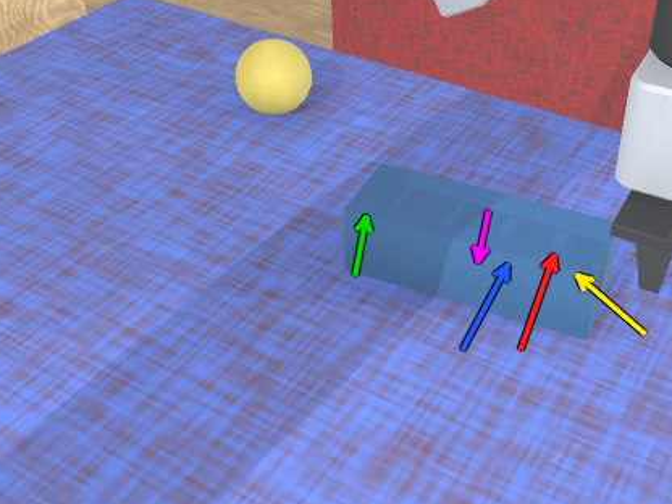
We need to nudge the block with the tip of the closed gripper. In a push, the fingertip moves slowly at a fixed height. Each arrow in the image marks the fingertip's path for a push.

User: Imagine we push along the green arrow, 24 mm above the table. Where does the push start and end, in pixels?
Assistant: From (355, 274) to (366, 217)

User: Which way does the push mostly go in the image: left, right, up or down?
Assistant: up

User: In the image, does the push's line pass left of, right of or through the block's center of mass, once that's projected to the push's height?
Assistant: Left of it

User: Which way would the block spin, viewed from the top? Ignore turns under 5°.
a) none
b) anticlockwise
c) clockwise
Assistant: c
